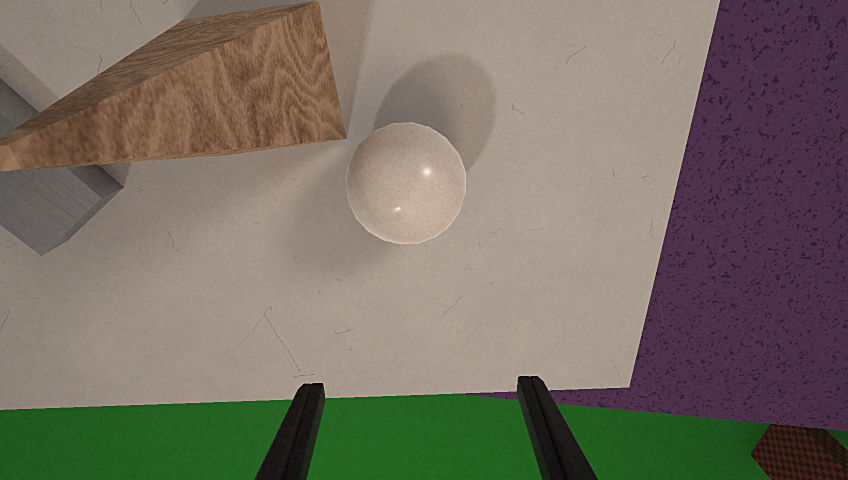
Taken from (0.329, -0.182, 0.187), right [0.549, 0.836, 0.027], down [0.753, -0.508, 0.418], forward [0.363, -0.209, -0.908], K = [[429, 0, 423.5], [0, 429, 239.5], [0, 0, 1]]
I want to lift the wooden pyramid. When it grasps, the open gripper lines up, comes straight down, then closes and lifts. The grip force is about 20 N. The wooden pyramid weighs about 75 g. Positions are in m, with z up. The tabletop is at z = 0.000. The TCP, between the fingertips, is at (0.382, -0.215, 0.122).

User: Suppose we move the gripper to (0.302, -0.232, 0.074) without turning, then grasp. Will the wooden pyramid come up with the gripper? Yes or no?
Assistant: Yes
